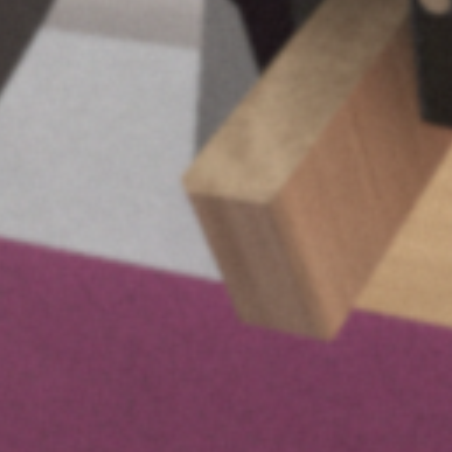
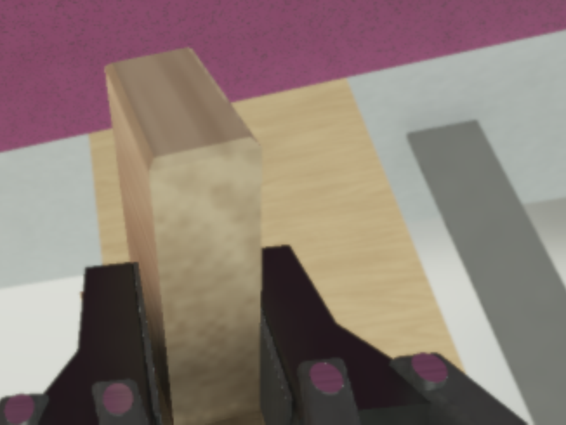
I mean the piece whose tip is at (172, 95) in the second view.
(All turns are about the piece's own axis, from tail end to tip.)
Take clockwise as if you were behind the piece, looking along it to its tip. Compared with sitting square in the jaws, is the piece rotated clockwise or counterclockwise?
clockwise

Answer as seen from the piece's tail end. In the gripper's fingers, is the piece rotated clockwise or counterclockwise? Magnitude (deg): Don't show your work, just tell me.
8° clockwise

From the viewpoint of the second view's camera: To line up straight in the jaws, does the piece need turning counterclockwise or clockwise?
clockwise

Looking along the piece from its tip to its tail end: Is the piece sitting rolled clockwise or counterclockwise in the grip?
counterclockwise
